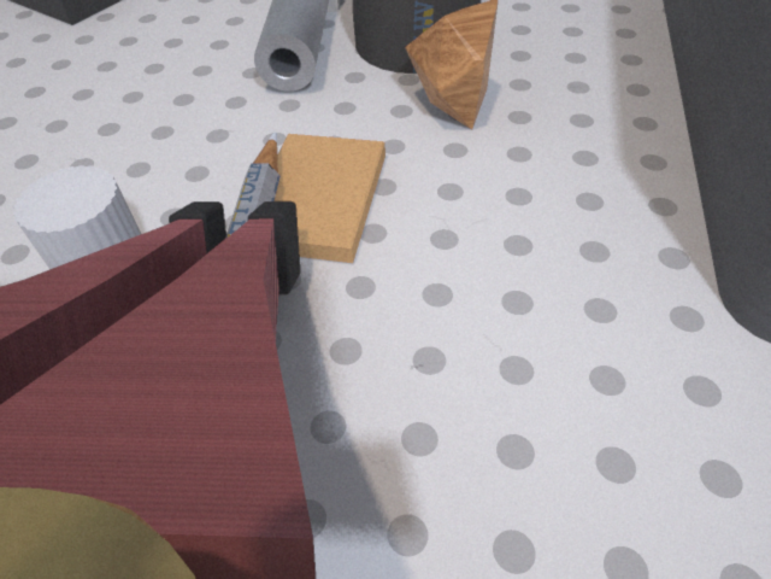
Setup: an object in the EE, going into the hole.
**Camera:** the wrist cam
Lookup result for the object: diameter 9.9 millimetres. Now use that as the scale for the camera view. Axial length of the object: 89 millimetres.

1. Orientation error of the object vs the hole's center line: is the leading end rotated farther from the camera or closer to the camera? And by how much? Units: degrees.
Closer, 1°
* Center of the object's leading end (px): (275,133)
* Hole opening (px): (284,63)
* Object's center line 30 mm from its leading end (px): (255,201)
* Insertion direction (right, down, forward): [0.05, -0.77, 0.64]
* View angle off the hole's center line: 31°
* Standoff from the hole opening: 39.1 mm
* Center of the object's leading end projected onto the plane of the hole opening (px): (292,64)
